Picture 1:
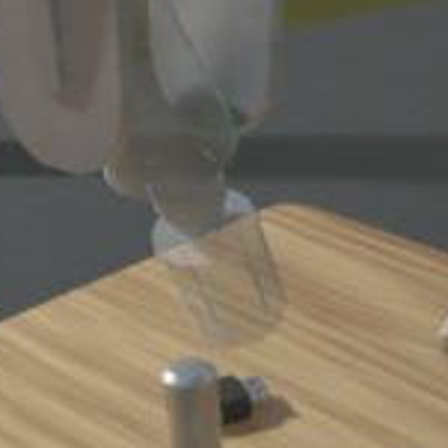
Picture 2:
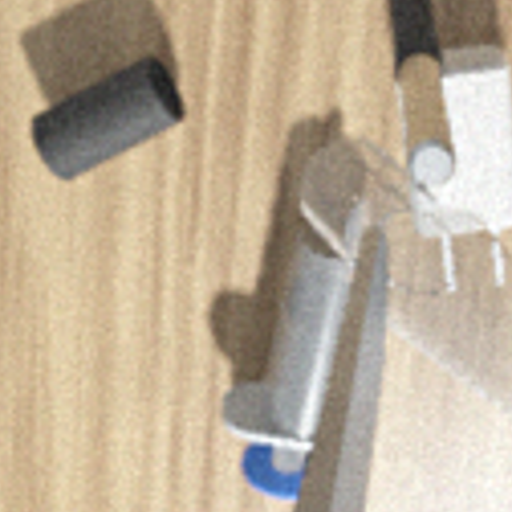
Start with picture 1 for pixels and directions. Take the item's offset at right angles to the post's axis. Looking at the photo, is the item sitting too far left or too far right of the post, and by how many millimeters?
Too far right, 7.9 mm
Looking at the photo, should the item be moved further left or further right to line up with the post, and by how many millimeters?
Further left, 7.9 mm
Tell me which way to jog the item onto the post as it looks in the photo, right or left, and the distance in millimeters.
Left, 7.9 millimeters
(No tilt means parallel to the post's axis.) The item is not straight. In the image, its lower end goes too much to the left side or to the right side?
right
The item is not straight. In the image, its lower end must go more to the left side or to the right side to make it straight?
left
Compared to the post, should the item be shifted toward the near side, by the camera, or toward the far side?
Toward the near side, 10.4 mm.
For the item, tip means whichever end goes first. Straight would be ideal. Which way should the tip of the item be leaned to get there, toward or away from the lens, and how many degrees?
Toward the lens, 18°
